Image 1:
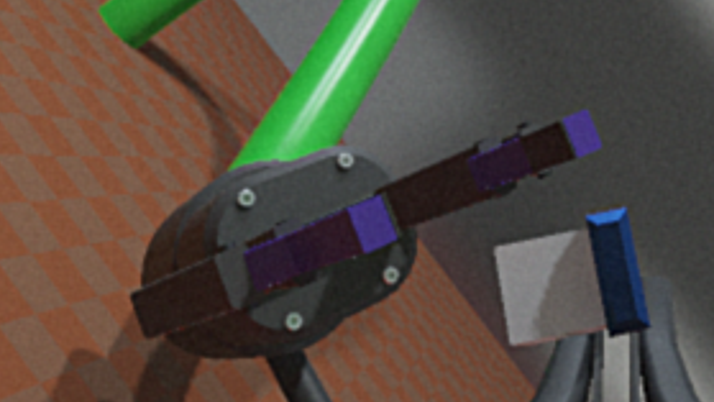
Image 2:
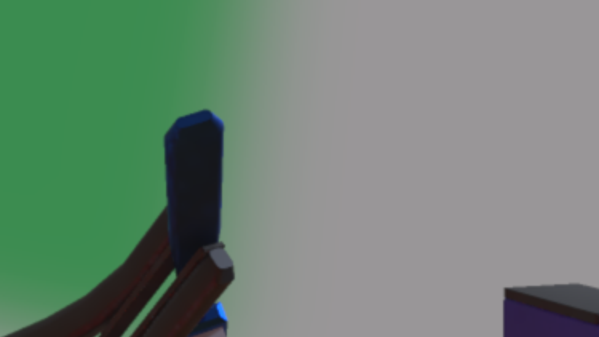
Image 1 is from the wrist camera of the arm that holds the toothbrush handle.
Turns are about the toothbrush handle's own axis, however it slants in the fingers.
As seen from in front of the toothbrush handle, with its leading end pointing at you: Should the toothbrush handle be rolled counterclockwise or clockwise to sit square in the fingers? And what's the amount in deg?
counterclockwise, 12 degrees

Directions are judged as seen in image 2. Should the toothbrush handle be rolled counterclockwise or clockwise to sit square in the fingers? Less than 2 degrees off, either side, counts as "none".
counterclockwise

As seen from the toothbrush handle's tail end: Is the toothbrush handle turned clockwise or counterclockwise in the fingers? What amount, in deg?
counterclockwise, 12 degrees
